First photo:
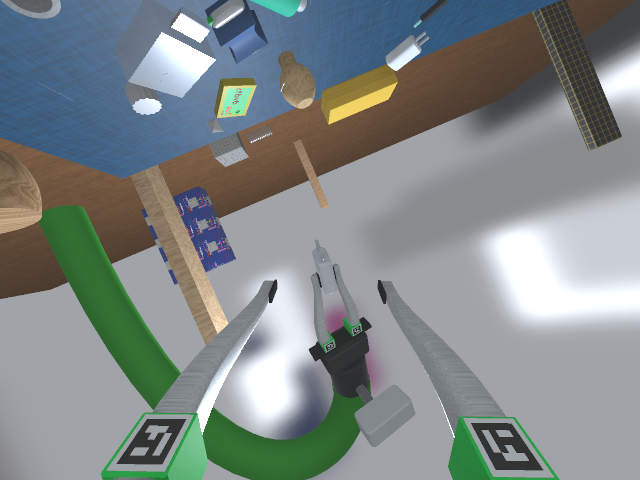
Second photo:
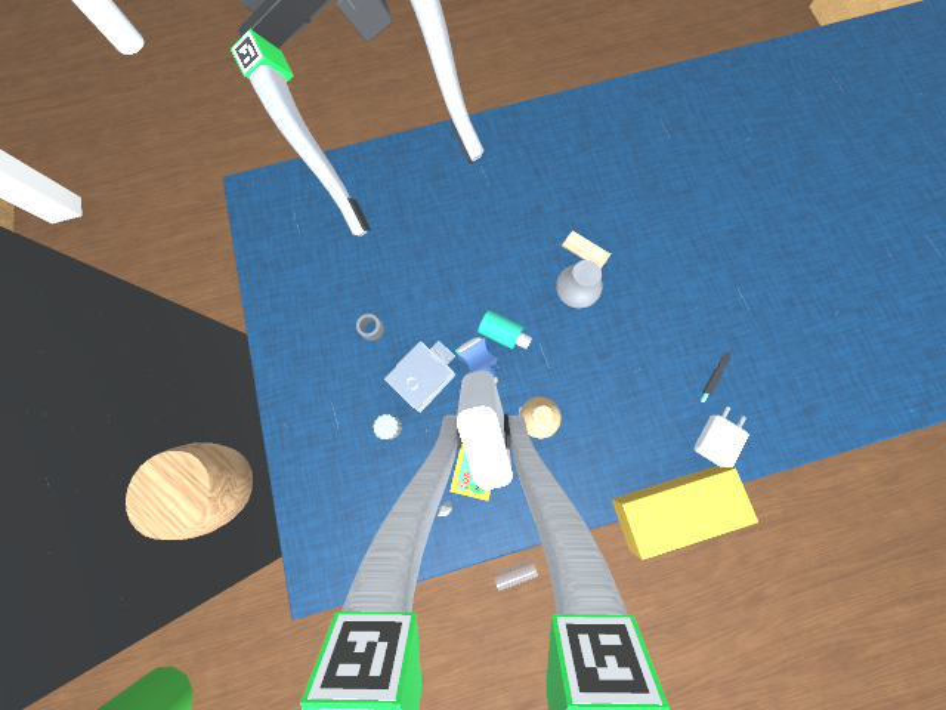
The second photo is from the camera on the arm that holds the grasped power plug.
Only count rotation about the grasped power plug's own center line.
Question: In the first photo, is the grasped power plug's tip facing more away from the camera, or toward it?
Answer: toward

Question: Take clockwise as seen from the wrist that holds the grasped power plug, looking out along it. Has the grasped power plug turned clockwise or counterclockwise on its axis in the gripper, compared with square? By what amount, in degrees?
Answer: counterclockwise, 14°

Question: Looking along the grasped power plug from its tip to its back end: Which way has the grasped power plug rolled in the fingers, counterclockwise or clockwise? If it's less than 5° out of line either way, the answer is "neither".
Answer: clockwise

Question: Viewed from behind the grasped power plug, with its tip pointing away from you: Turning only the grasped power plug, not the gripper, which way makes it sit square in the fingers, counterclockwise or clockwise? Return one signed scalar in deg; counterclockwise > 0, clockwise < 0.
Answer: -14
